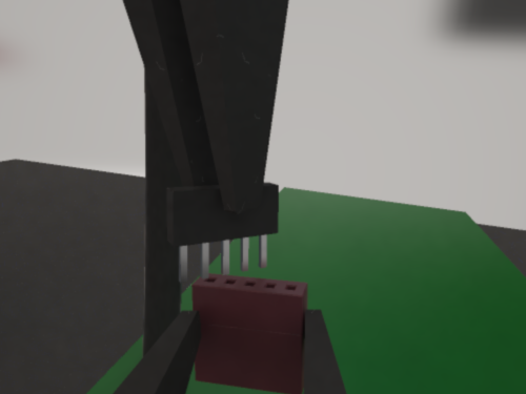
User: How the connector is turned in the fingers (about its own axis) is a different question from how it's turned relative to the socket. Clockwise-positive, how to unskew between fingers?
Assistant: -22°
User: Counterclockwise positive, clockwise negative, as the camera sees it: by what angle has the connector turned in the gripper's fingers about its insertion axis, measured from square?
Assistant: -22°
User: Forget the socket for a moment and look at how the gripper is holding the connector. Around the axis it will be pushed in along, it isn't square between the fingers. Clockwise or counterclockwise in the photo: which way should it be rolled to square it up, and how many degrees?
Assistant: counterclockwise, 22 degrees
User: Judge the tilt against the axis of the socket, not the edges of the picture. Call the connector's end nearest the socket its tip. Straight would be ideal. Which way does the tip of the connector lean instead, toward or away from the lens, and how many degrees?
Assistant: Toward the lens, 4°
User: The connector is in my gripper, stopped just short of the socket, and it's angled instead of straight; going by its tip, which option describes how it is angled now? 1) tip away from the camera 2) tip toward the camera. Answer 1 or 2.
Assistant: 2
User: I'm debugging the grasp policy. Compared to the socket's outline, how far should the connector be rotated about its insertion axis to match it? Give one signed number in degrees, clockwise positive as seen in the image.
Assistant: 42°
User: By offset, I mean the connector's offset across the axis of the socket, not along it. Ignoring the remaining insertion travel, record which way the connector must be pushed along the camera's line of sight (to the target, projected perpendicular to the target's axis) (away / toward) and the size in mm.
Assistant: Toward, 3.2 mm
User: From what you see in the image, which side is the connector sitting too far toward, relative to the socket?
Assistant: The left
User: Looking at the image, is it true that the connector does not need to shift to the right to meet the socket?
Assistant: No
